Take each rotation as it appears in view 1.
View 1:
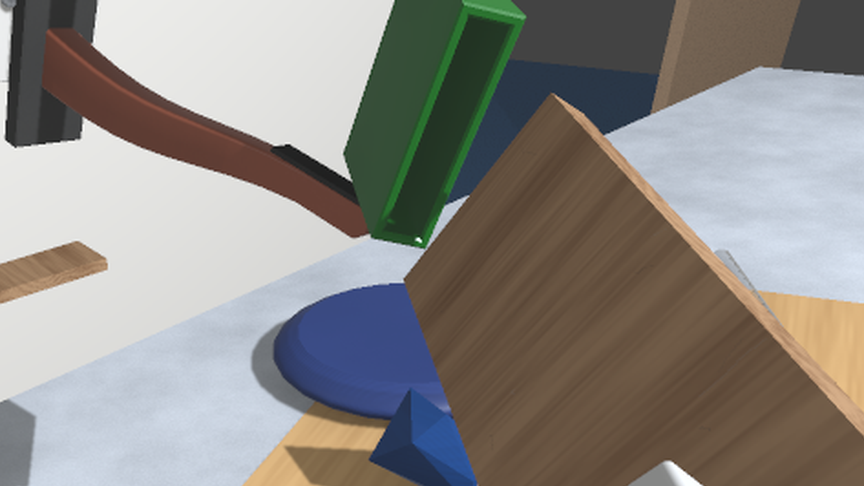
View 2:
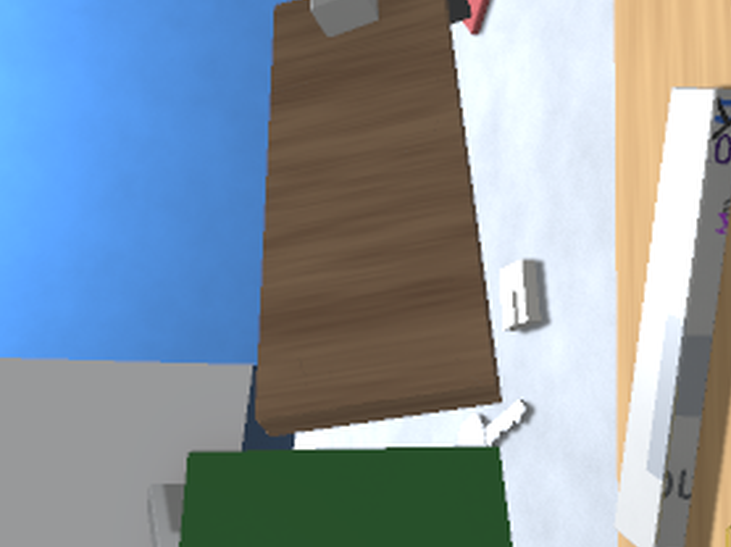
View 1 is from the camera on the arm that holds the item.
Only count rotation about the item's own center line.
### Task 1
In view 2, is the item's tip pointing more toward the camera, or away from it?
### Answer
Toward
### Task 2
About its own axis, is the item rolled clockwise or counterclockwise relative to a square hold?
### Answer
Counterclockwise
